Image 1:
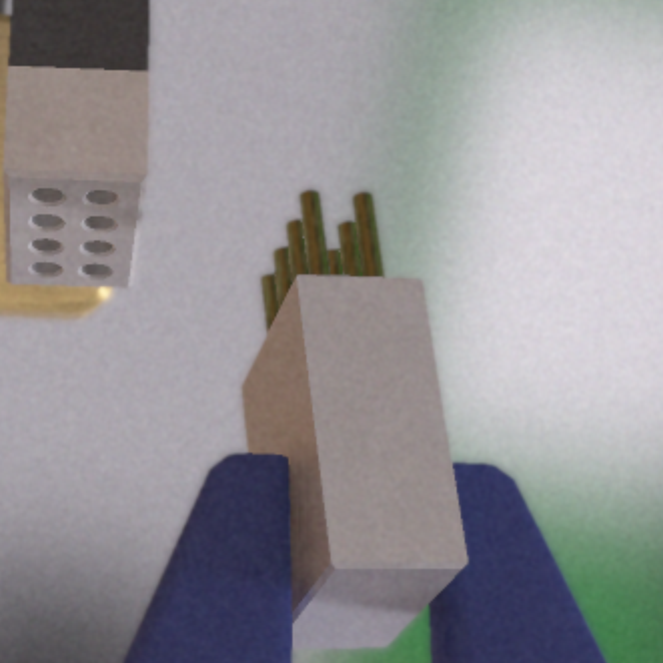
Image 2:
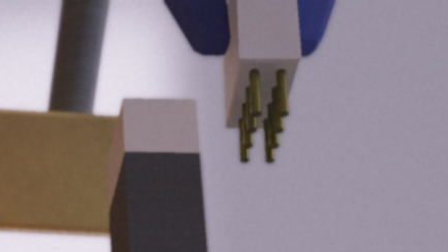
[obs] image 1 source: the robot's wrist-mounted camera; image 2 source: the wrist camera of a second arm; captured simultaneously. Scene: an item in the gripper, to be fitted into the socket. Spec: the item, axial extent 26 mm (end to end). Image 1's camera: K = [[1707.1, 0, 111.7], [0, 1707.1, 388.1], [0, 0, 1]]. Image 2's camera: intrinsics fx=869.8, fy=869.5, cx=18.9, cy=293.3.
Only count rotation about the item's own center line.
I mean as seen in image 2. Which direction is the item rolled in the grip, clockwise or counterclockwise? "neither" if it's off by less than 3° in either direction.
counterclockwise
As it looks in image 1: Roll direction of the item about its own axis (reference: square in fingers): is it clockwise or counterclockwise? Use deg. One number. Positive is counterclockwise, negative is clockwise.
-6
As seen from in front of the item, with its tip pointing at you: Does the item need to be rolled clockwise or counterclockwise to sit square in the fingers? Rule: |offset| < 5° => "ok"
clockwise
